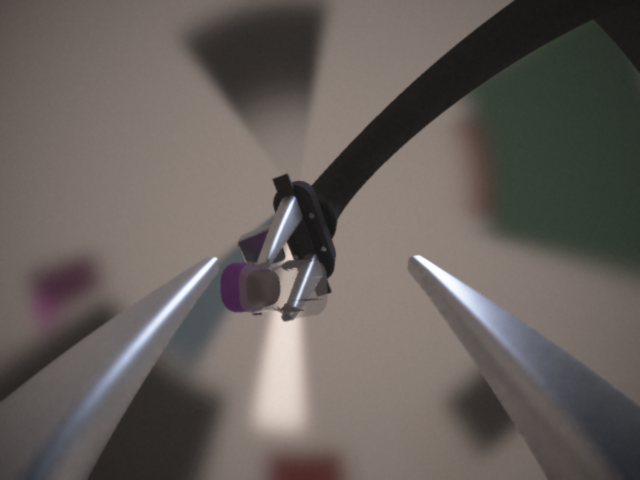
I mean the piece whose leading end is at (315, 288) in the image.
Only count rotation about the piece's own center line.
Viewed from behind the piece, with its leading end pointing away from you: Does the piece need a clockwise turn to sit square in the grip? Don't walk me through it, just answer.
Yes
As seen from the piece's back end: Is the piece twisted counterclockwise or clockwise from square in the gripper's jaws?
Counterclockwise
